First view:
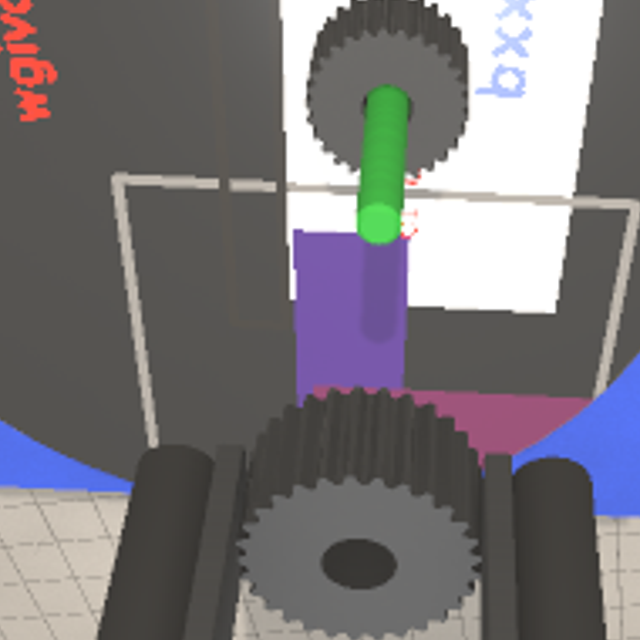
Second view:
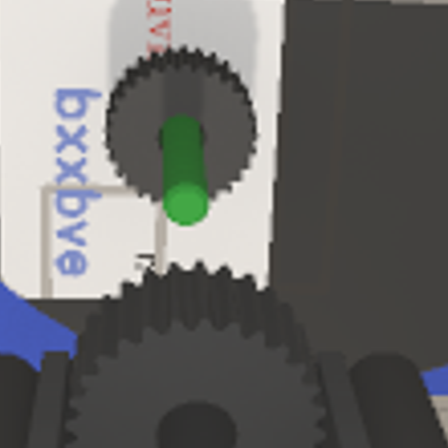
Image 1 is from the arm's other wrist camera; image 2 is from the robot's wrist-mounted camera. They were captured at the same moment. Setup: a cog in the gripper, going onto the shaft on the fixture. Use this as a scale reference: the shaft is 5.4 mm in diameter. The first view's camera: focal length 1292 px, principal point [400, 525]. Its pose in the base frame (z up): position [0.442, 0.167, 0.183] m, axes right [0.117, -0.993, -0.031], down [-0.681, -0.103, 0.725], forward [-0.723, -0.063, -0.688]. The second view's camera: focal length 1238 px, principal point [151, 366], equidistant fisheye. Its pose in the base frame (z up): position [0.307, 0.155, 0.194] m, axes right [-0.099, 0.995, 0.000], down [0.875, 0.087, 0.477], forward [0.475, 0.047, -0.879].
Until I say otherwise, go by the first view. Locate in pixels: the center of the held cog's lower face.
[365, 473]
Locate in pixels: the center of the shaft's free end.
[378, 228]
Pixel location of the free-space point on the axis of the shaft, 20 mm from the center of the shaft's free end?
[370, 338]
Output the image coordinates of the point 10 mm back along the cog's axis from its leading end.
[359, 554]
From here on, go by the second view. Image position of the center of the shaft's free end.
[186, 207]
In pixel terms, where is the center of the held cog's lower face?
[192, 370]
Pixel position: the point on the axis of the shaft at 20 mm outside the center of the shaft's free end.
[191, 276]
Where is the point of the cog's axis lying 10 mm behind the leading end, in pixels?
[196, 428]
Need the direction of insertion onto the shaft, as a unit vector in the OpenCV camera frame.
[0.00, -0.48, 0.88]
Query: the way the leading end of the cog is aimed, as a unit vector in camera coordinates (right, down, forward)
[0.00, -0.48, 0.88]
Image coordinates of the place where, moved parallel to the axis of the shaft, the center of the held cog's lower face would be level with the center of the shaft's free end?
[182, 207]
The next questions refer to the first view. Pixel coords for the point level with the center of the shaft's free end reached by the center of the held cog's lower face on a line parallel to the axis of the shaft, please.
[383, 227]
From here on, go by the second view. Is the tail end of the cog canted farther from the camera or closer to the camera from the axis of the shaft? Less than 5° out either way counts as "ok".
ok
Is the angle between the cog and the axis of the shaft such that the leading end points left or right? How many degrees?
0°
